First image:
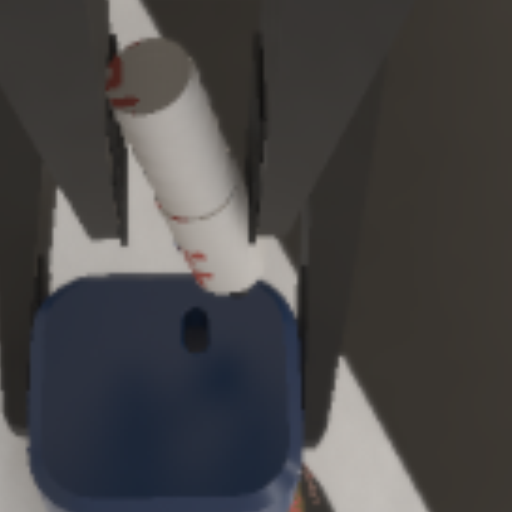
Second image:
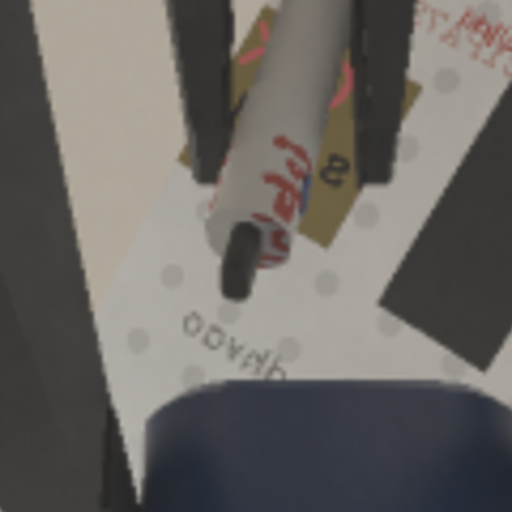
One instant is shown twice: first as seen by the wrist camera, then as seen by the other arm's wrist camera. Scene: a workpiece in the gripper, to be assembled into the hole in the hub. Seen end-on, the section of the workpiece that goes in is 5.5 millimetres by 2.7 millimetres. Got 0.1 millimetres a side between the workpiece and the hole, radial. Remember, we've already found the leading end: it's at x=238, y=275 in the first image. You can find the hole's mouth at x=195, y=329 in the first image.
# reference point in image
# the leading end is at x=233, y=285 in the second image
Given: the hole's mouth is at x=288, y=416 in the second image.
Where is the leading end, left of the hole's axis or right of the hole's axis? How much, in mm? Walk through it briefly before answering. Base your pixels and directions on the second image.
Leading end at x=233, y=285, hole at x=288, y=416
Gap along the axis ≈ 13.0 mm
Pushed straight in, it lands at x=233, y=414
Its miss has a component of 55.7 px left
Scale that way ≈ 11.91 px/mm
Offset = 55.7 / 11.91 = 4.7 mm
Answer: left, 4.7 mm
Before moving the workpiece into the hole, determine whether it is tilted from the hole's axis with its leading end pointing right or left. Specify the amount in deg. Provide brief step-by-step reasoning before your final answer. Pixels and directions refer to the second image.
Leading end at x=233, y=285
30 mm back along its center line: x=307, y=45
If it were straight, that would be at x=237, y=39
The difference has a component of 70.1 px right
At about 10.21 px/mm, that's 70.1 / 10.21 = 6.9 mm
Its rear end leans asin(6.9 / 30) = 13° that way, so its leading end points left
Answer: left, 13°
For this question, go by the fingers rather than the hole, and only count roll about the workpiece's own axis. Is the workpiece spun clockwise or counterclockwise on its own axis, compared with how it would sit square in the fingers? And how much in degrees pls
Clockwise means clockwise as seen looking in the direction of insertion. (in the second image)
clockwise, 1°
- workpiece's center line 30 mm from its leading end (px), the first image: x=169, y=125
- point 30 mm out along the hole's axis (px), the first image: x=195, y=199
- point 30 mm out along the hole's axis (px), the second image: x=285, y=140
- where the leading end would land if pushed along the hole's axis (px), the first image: x=235, y=325
